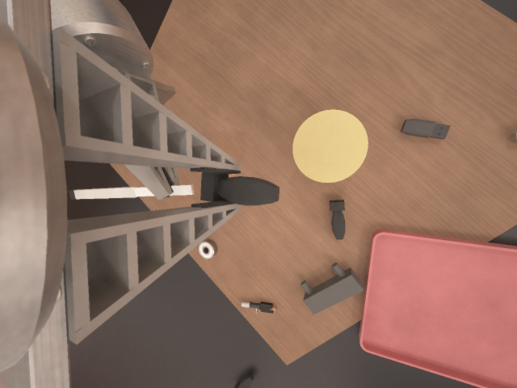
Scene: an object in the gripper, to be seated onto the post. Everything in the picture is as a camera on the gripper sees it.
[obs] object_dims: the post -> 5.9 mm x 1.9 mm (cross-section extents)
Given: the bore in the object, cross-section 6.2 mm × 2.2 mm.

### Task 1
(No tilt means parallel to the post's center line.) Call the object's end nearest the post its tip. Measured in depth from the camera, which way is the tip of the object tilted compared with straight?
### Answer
Away from the camera

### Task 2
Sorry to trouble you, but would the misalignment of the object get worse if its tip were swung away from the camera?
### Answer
Yes

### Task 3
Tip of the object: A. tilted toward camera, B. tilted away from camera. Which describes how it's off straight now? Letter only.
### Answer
B

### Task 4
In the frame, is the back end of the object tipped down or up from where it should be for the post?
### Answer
down

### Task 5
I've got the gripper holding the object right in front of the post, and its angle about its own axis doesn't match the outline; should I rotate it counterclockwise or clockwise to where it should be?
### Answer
Rotate it 9.4° counterclockwise.

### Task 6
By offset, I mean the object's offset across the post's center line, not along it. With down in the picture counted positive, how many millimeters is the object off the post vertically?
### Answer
-2 mm

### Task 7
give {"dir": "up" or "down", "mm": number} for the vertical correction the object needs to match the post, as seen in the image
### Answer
{"dir": "down", "mm": 2}
